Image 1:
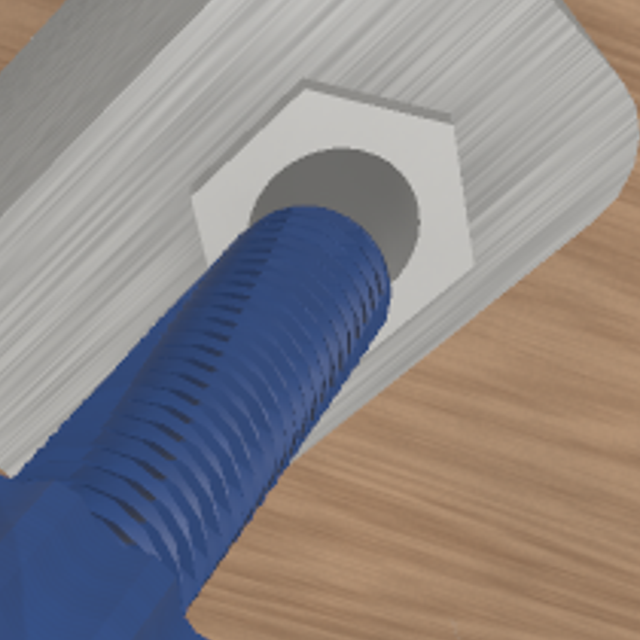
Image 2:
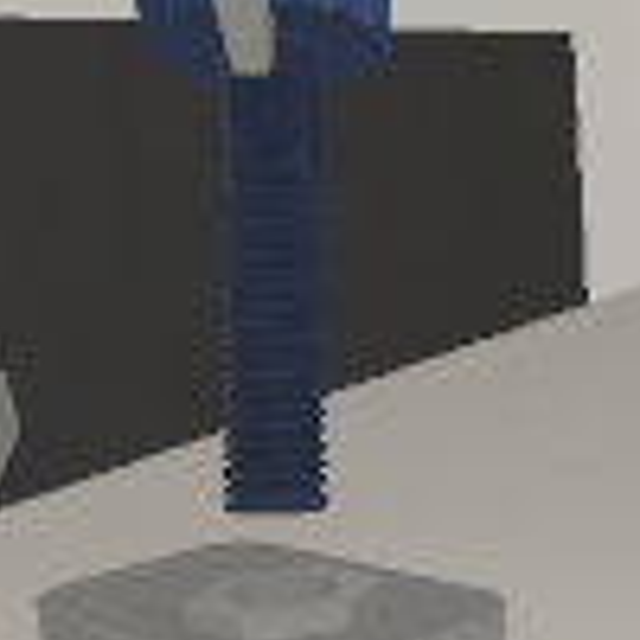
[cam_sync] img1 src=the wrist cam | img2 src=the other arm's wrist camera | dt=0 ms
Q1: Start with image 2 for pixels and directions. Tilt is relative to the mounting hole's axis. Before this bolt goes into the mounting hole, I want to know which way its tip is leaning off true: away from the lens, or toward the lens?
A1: Toward the lens
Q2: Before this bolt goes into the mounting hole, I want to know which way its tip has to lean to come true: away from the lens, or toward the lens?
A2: Away from the lens
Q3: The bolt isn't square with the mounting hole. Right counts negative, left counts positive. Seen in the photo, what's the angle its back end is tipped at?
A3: -4°
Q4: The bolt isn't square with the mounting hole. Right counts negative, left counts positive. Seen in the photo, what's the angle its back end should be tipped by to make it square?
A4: 4°
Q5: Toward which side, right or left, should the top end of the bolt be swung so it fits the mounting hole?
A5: left
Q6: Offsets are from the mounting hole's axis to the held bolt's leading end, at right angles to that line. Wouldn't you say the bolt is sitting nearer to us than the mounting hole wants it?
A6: No
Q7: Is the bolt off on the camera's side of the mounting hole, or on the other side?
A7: the other side
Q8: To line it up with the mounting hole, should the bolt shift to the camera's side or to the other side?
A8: the camera's side
